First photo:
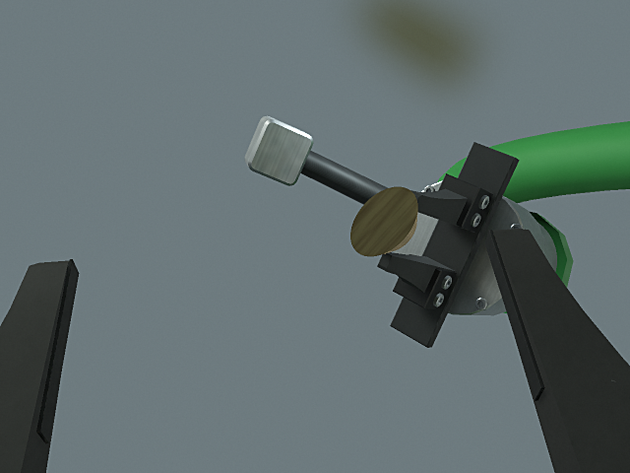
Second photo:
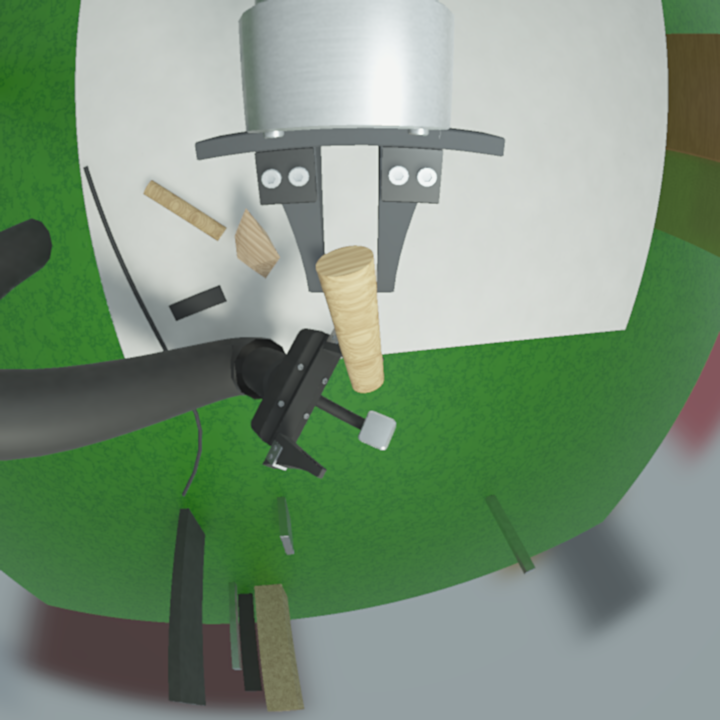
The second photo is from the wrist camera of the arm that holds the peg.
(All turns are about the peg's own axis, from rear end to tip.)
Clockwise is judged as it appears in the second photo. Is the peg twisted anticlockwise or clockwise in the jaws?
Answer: anticlockwise
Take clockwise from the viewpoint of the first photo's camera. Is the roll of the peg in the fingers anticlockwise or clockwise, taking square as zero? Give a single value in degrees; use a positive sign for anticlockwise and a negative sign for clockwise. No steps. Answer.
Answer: -18
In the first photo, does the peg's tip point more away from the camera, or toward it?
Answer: toward
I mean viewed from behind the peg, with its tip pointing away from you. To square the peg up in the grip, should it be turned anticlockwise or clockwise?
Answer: clockwise
